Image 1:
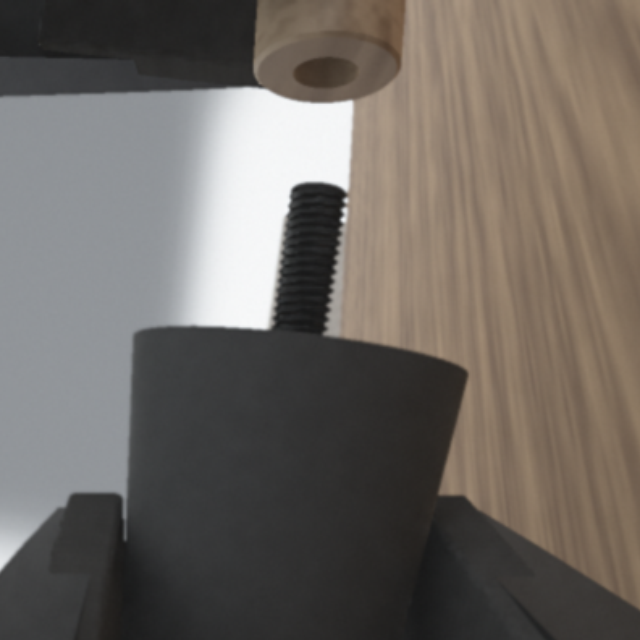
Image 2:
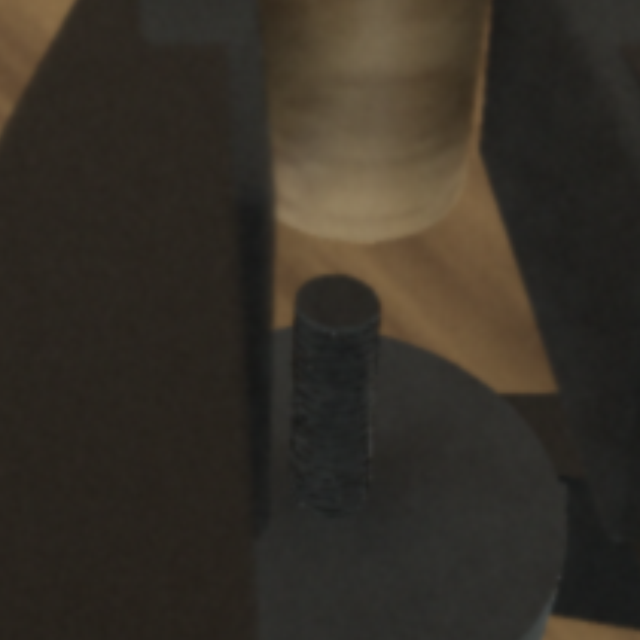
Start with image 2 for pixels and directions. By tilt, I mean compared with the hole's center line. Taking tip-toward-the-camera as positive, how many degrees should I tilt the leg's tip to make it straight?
4 degrees
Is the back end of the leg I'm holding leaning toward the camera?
Yes.
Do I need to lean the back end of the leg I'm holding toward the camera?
No.
